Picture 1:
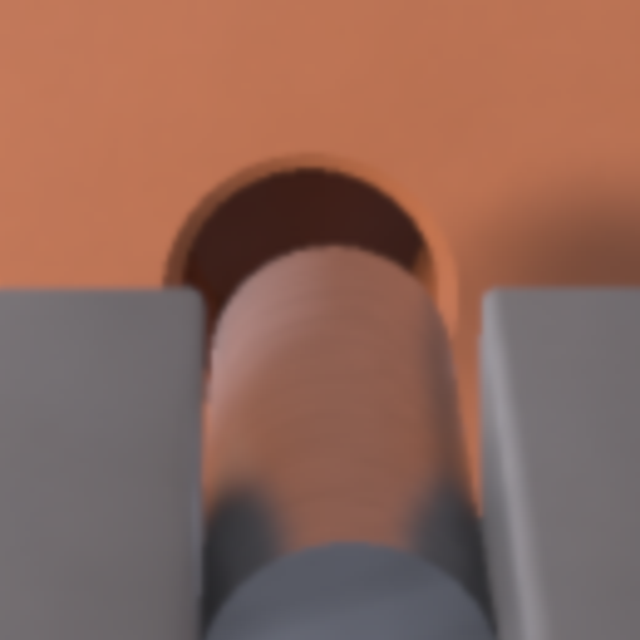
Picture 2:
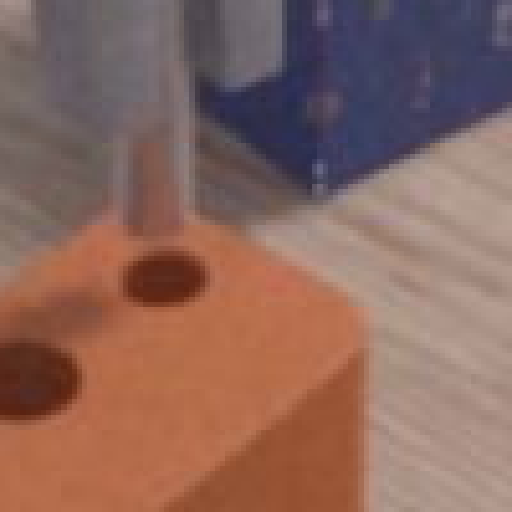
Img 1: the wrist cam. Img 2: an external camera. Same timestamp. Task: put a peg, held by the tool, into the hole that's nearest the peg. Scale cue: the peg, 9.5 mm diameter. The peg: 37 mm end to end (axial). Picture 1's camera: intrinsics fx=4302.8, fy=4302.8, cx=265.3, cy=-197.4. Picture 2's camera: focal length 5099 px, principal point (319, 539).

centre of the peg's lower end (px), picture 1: (332, 364)
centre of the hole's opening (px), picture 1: (309, 298)
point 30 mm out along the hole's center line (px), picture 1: (318, 517)
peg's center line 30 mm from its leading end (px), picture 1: (345, 613)
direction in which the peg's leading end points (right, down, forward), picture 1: [0.00, -0.14, 0.99]
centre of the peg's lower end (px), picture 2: (154, 216)
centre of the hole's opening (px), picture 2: (160, 277)
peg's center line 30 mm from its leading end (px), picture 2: (152, 18)
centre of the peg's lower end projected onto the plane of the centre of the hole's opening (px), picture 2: (154, 278)
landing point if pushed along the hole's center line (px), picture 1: (328, 300)
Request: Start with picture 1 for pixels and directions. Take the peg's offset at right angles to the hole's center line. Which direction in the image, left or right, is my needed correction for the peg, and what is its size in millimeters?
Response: Left, 1 mm
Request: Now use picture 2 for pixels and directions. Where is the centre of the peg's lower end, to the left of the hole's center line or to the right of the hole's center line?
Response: left
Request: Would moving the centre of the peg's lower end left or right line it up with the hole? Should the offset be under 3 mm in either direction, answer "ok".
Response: ok
